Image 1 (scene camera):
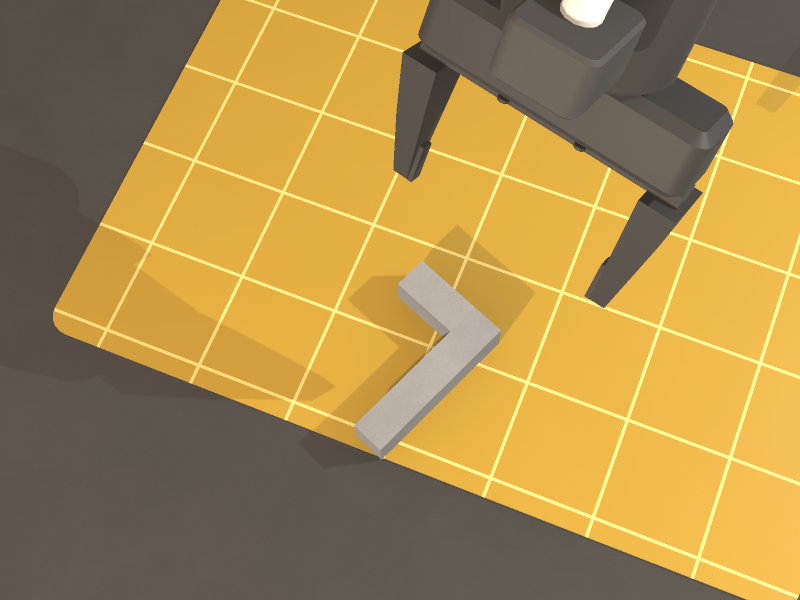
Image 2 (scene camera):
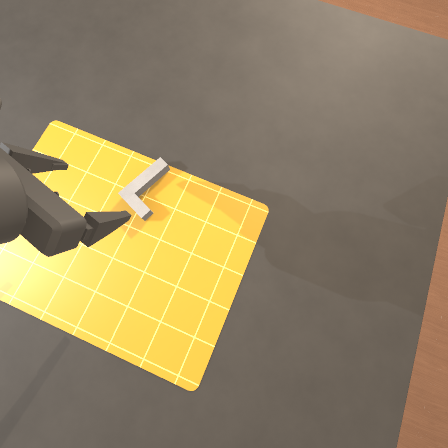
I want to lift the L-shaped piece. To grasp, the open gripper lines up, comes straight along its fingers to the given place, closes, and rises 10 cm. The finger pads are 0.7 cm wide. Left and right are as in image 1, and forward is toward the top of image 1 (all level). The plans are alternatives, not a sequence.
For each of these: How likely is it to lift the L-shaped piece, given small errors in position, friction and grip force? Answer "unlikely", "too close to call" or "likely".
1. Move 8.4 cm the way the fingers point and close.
likely
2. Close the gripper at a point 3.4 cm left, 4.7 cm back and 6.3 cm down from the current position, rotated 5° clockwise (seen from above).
likely
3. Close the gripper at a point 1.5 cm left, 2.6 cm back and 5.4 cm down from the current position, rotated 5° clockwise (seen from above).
unlikely
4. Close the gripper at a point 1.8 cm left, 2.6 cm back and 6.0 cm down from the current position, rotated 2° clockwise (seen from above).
too close to call
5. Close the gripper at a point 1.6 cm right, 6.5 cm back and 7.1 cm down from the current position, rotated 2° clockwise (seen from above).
unlikely
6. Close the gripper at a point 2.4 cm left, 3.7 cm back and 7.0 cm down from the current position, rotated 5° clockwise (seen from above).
likely
